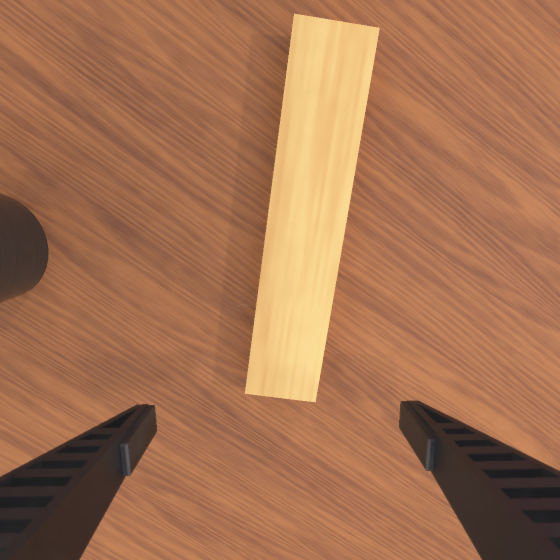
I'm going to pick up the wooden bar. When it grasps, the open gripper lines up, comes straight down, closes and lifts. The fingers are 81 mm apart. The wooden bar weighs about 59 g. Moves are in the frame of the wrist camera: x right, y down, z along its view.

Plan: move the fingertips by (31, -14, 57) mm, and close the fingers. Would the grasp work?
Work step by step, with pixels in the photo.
Open fingertips: (261, 341) and (414, 339)
Their height above the table: 8 mm
Way in: a finger hits the wooden bar at (259, 337).
Answer: No
